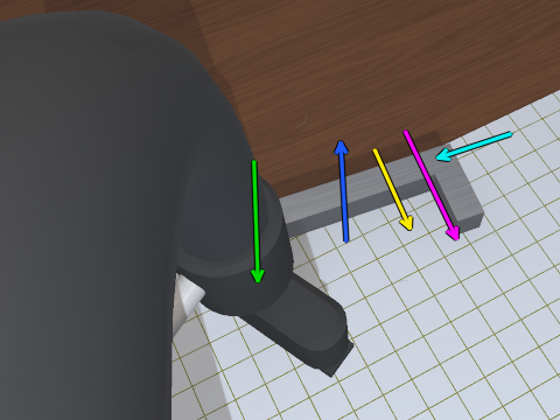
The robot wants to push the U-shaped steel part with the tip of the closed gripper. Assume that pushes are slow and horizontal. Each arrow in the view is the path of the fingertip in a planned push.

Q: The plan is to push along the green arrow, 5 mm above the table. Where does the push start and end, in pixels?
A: From (254, 161) to (257, 280)

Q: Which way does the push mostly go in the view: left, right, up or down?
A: down

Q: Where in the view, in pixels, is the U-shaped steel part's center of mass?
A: (357, 207)

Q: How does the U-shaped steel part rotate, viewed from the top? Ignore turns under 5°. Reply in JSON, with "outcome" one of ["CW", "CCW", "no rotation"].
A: {"outcome": "CCW"}
